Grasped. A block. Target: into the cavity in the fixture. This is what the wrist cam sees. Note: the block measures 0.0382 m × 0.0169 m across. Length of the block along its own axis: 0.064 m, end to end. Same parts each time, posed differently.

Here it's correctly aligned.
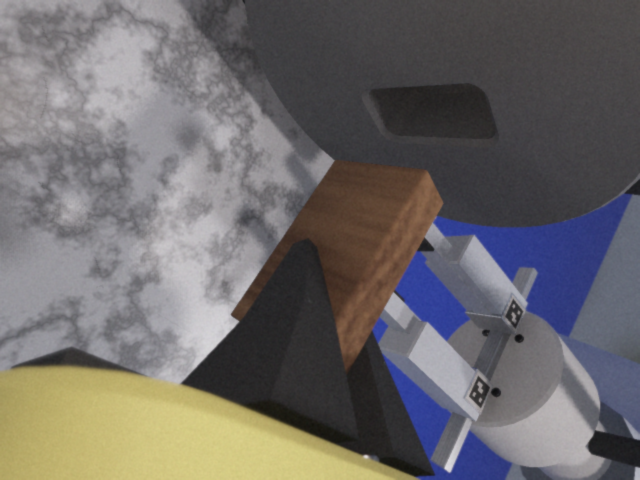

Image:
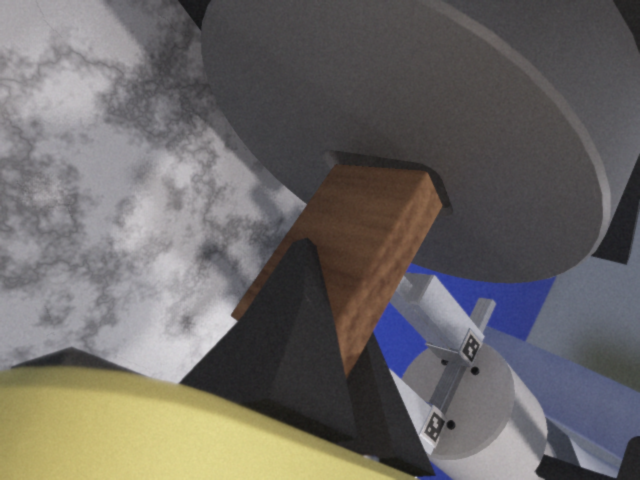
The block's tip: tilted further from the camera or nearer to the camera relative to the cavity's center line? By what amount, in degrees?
further, 3°
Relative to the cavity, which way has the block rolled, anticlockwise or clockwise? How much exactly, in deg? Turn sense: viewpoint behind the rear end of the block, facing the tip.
anticlockwise, 4°
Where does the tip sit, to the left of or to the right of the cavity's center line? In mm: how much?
right, 0.9 mm
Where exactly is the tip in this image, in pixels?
(385, 183)
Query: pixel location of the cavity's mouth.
(383, 182)
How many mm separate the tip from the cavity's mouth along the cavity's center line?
2.4 mm

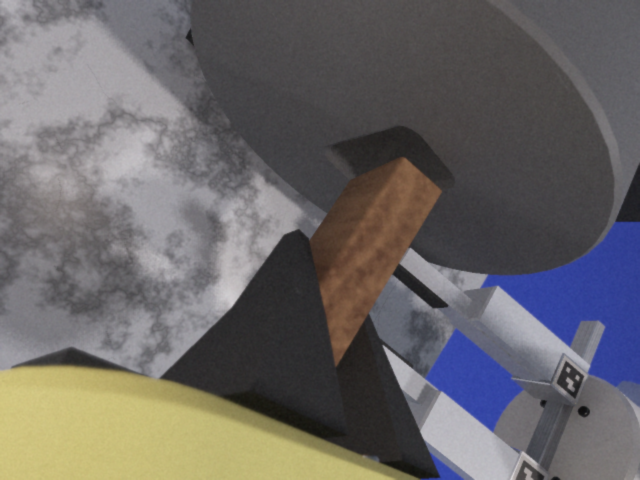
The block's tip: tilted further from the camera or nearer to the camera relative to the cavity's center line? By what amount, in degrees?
nearer, 2°
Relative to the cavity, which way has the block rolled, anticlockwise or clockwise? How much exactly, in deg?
anticlockwise, 12°
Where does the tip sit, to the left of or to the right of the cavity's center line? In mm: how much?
right, 6.0 mm
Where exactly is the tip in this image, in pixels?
(391, 184)
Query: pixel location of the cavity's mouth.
(382, 165)
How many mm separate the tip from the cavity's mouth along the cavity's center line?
3.3 mm

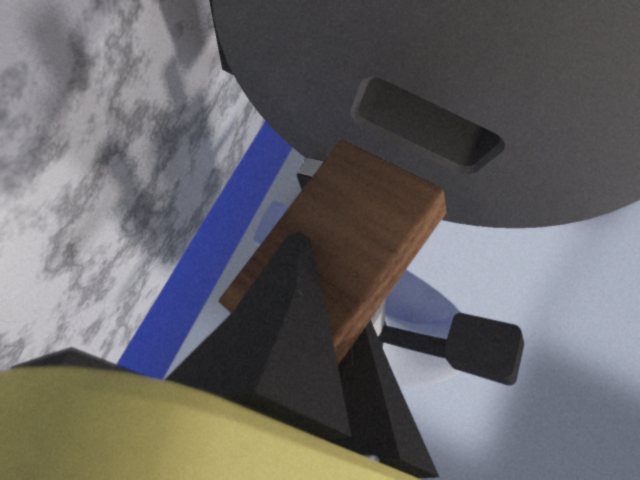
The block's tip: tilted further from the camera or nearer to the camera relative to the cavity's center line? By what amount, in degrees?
nearer, 8°
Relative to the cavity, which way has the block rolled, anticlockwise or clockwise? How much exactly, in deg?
anticlockwise, 27°
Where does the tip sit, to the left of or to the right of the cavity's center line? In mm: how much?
left, 2.9 mm
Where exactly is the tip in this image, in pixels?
(392, 175)
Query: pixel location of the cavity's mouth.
(422, 130)
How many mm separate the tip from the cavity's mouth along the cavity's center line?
19.5 mm

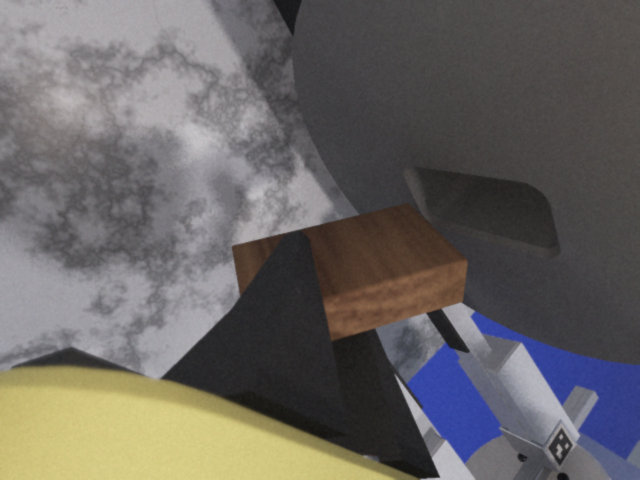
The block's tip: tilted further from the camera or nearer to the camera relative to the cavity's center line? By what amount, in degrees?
further, 5°
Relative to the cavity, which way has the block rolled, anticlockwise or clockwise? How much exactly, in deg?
clockwise, 7°
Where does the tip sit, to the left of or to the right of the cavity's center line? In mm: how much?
left, 0.7 mm
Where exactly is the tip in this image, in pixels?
(433, 248)
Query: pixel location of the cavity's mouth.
(472, 209)
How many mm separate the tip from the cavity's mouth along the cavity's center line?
10.4 mm

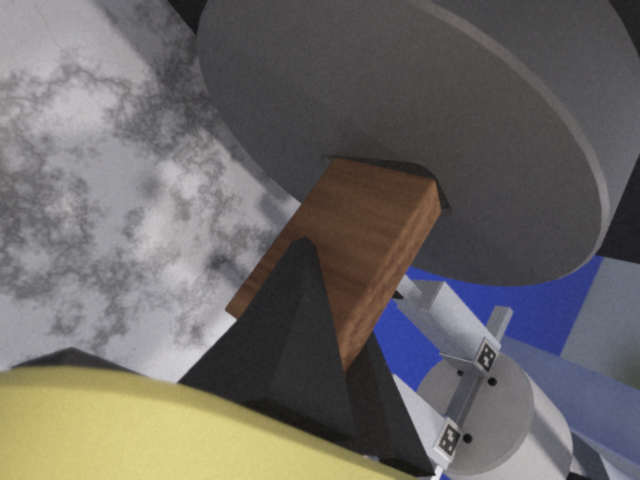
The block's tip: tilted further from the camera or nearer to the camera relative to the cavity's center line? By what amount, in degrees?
further, 3°
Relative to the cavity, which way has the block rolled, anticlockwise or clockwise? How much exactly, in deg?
clockwise, 10°
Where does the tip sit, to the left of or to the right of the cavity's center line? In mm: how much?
right, 1.1 mm
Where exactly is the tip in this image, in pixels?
(386, 183)
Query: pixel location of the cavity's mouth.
(381, 184)
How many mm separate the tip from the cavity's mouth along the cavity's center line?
0.8 mm

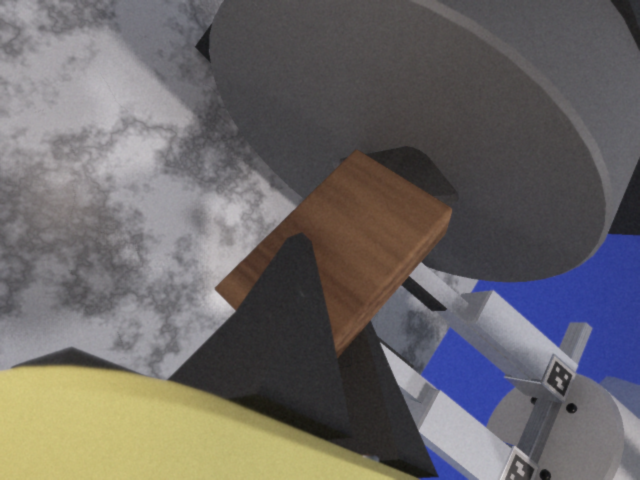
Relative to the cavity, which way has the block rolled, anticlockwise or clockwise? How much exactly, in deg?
clockwise, 40°
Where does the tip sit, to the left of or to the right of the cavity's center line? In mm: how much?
right, 5.2 mm
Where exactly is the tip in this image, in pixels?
(400, 190)
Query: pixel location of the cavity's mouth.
(389, 180)
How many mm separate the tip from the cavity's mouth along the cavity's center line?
5.5 mm

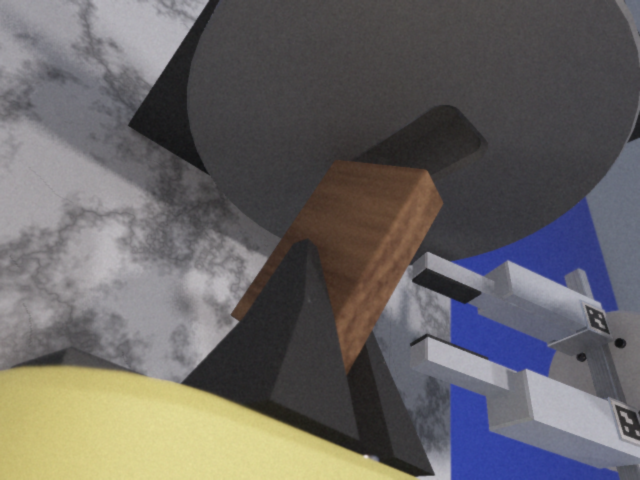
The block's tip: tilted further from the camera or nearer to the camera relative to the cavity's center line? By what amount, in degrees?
nearer, 11°
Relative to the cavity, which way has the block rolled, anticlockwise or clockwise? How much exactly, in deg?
clockwise, 16°
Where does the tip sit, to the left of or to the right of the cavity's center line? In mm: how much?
left, 7.2 mm
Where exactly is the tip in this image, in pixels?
(386, 180)
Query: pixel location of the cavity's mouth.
(408, 162)
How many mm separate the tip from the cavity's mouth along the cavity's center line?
9.3 mm
